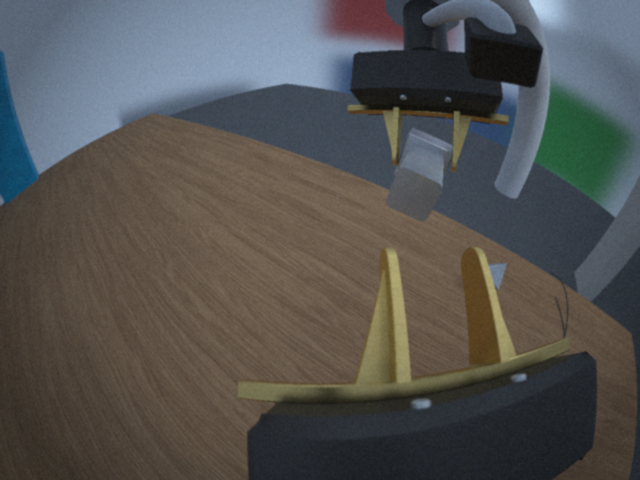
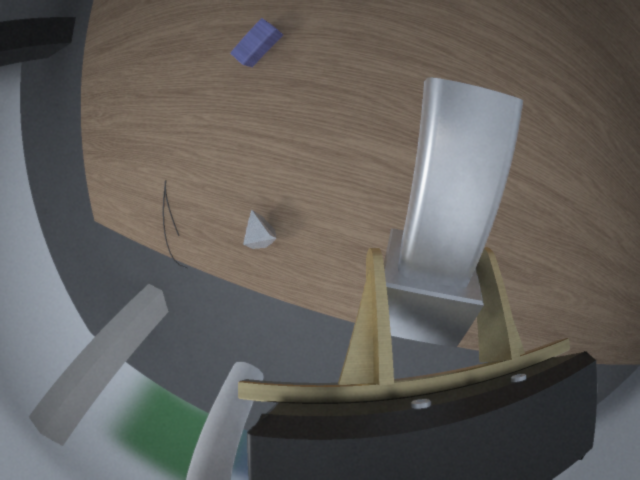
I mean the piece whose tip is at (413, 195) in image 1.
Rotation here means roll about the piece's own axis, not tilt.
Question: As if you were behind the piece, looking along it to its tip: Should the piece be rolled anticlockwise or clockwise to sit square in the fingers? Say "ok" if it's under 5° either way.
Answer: Clockwise
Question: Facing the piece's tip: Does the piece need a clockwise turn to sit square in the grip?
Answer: No
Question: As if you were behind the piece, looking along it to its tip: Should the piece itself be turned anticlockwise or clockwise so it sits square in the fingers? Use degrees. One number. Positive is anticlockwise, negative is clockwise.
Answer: -19
